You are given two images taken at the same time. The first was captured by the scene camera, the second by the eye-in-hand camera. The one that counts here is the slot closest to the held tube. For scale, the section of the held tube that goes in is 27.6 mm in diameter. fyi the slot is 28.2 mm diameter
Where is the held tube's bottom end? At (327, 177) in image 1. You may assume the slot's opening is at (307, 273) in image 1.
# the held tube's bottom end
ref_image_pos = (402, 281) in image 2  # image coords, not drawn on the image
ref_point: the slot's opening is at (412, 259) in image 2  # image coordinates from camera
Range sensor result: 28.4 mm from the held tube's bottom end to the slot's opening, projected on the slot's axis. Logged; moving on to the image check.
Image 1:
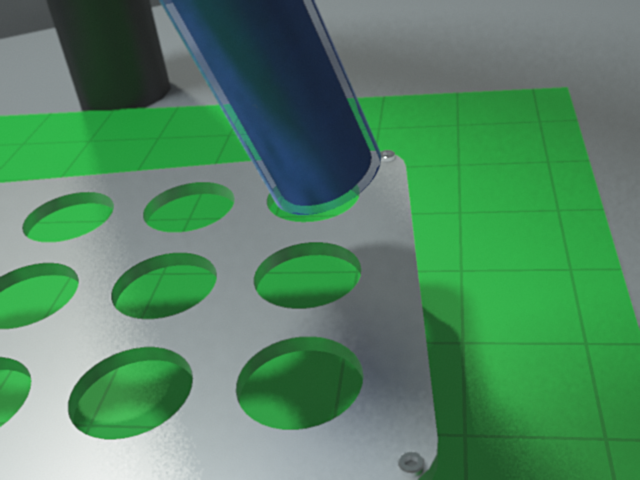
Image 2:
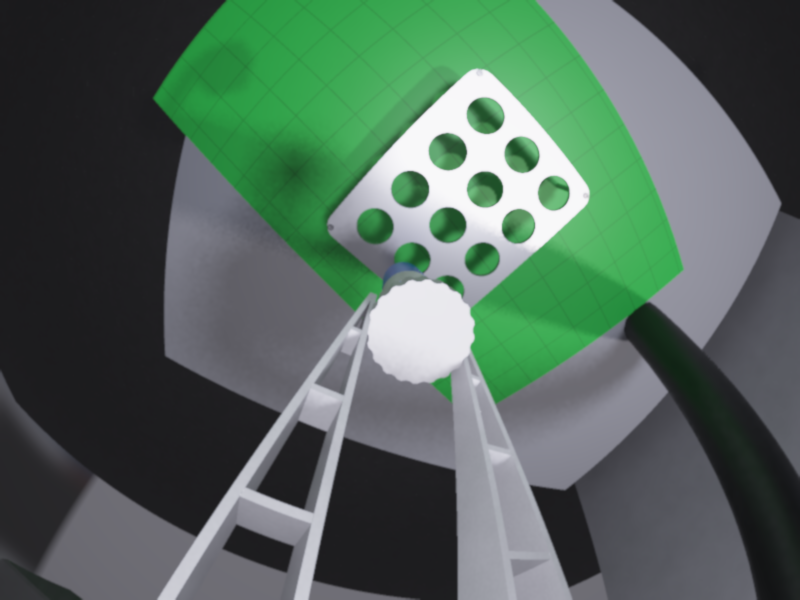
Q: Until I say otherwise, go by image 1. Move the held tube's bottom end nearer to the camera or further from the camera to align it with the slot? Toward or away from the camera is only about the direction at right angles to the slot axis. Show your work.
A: Image 1: leading end at (327, 177), slot at (307, 273)
Image 2: leading end at (402, 281), slot at (412, 259)
Let g be the gap along the axis, d the offset away from image 1's camera, and s the offset to the right in image 1
s ≈ 8.5 mm
In image 1 it looks 21.8 mm out along the axis: 0.8 g + 0.6 d - 0.02 s = 21.8
In image 2 it looks -5.6 mm across the axis (right is positive): 0.83 d - 0.55 s = -5.6
Solving: g = 28.3 mm, d = -1.1 mm
=> Further
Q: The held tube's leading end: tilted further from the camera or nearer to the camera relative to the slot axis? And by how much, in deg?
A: 5° further
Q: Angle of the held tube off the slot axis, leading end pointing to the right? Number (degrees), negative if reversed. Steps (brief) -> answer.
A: Leading end at (327, 177)
30 mm back along its center line: (275, 73)
If it were straight, that would be at (312, 57)
The difference has a component of 38.9 px to the left
At about 4.67 px/mm, that's 38.9 / 4.67 = 8.3 mm
Its back end leans asin(8.3 / 30) = 16° that way, so its leading end points to the right
=> 16
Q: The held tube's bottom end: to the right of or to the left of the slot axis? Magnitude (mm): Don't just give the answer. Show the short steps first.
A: Leading end at (327, 177), slot at (307, 273)
Gap along the axis ≈ 28.4 mm
Pushed straight in, it lands at (340, 271)
Its miss has a component of 32.8 px to the right
Scale that way ≈ 3.86 px/mm
Offset = 32.8 / 3.86 = 8.5 mm
=> 8.5 mm right
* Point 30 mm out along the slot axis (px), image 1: (291, 173)
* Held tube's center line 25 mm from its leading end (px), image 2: (404, 287)
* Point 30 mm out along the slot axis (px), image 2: (411, 274)
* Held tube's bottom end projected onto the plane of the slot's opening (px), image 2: (404, 267)
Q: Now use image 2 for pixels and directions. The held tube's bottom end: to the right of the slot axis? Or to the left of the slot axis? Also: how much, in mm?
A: 5.4 mm left
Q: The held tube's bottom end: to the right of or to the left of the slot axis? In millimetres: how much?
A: 5.4 mm left
